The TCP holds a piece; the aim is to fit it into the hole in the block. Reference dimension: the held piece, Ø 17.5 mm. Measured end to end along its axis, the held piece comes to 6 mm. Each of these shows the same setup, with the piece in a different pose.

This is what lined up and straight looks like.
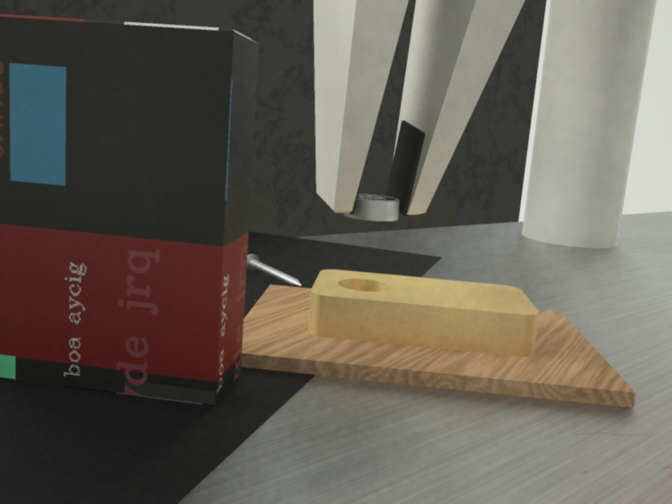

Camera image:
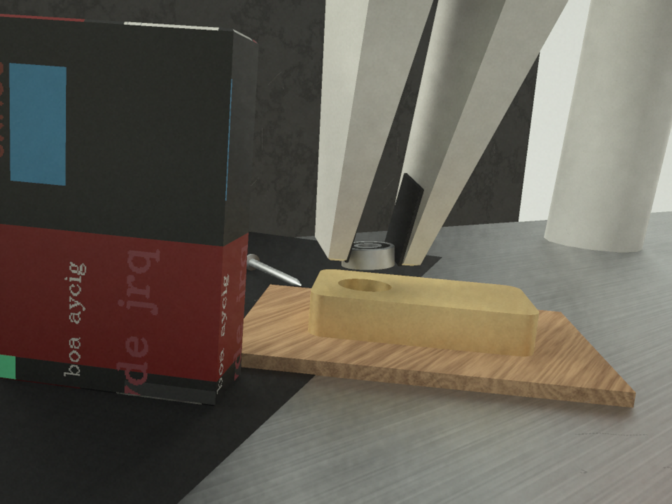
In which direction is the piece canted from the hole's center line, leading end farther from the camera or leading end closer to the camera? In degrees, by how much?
0°
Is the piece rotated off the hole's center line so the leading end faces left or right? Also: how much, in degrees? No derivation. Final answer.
5° right

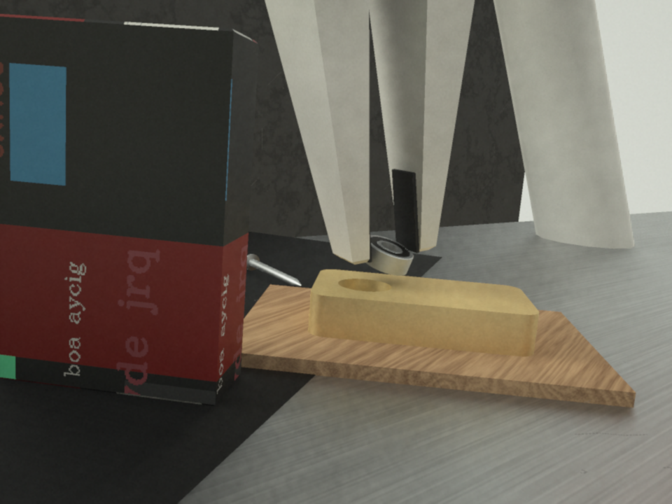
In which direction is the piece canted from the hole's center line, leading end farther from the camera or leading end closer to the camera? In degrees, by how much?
9° farther
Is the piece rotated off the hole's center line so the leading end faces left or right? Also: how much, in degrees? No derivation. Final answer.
16° left

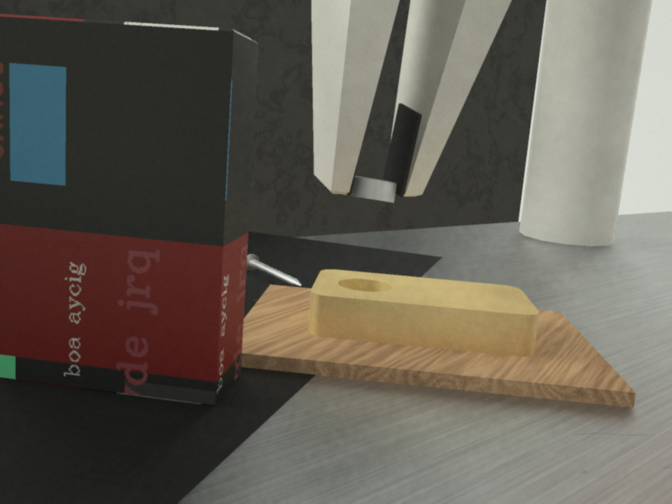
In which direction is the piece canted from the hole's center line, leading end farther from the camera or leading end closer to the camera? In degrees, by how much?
6° closer
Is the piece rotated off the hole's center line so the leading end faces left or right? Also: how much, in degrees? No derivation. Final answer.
4° left

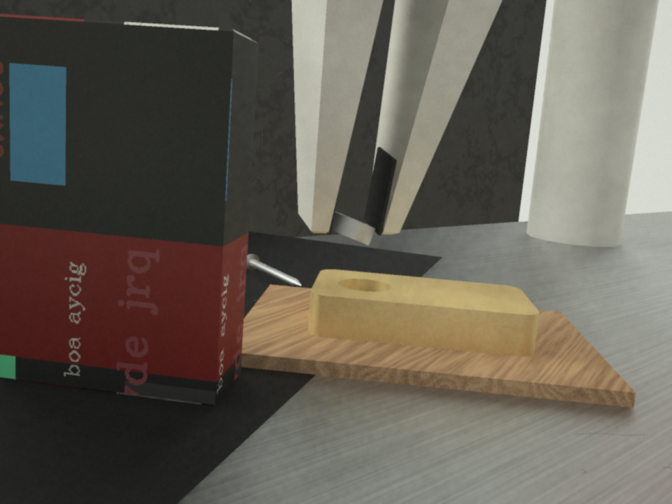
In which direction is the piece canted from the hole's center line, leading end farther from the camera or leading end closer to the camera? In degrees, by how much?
9° closer
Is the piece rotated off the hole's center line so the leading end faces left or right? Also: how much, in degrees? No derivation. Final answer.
18° left

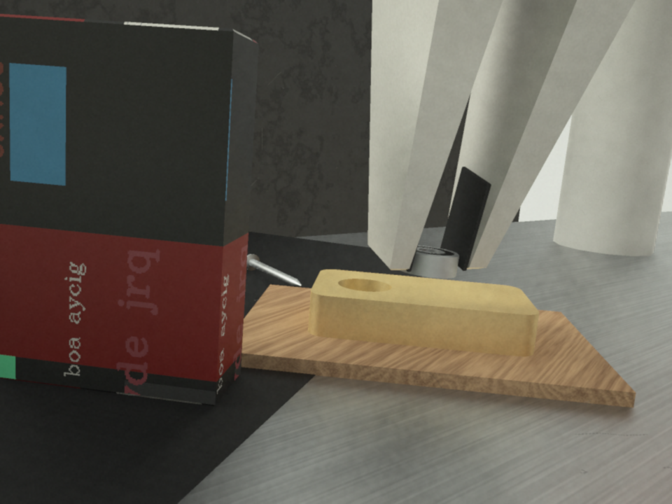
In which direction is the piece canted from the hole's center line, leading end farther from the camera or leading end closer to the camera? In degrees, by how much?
1° closer
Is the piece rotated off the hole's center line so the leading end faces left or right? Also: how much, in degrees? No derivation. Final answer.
2° left
